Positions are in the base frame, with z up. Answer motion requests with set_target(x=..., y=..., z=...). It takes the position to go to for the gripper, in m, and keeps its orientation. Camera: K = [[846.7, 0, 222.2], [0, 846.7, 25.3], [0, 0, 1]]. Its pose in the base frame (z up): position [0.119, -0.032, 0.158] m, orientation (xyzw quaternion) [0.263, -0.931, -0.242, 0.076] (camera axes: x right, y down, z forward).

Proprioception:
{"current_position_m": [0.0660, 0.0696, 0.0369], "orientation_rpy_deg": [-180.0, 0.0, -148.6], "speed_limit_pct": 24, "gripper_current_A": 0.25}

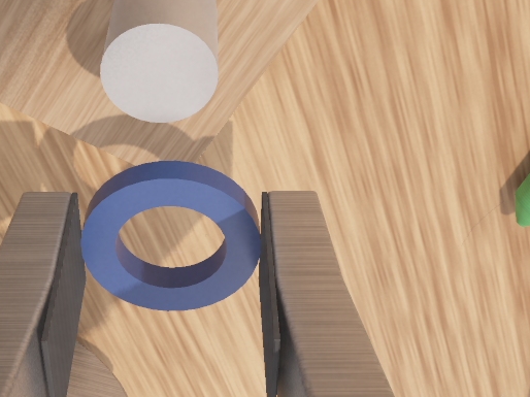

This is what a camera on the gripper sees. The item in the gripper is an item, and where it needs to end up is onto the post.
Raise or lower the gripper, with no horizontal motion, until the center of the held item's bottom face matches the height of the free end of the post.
set_target(x=0.0660, y=0.0696, z=0.0366)
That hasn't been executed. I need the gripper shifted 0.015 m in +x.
set_target(x=0.0810, y=0.0696, z=0.0369)
